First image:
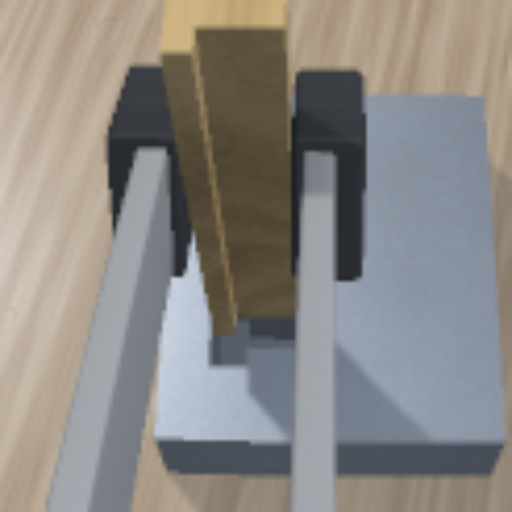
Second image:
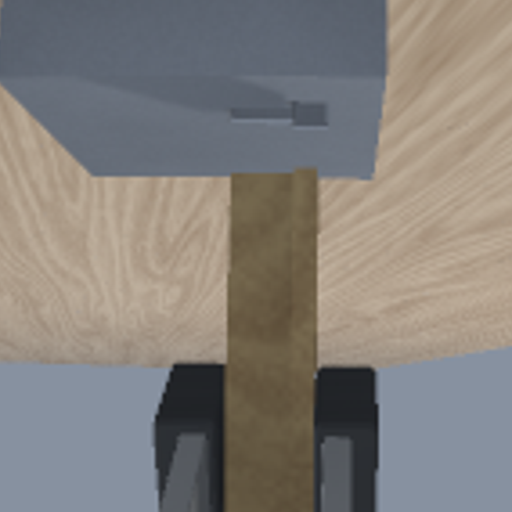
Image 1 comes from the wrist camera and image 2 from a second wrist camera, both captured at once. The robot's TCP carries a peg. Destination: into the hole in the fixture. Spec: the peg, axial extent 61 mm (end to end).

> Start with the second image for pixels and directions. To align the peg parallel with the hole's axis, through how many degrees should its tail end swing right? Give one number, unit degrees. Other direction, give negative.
0
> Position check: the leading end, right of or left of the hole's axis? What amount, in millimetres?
0 mm
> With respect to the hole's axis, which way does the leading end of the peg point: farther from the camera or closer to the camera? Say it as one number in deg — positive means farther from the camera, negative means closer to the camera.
0
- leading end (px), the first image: (257, 297)
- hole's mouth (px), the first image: (258, 322)
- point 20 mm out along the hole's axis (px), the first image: (252, 256)
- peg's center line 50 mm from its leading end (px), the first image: (232, 75)
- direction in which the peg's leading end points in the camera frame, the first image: [-0.04, 0.61, 0.79]
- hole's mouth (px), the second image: (278, 115)
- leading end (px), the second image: (275, 177)
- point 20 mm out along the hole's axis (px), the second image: (273, 274)
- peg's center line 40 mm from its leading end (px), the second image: (270, 503)
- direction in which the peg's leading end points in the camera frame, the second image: [0.01, -0.99, 0.10]
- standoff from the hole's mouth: 8 mm
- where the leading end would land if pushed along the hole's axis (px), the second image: (277, 116)
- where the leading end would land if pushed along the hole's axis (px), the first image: (259, 322)
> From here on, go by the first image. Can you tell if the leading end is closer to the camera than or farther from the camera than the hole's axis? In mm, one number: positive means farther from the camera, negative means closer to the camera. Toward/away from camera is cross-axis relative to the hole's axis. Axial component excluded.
0
